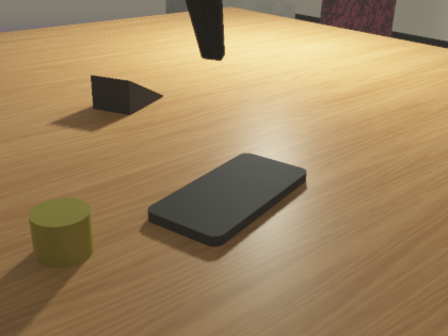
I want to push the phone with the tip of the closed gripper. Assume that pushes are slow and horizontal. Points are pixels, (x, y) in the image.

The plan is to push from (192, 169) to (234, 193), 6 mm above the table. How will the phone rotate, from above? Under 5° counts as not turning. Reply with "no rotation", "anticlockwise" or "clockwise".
no rotation
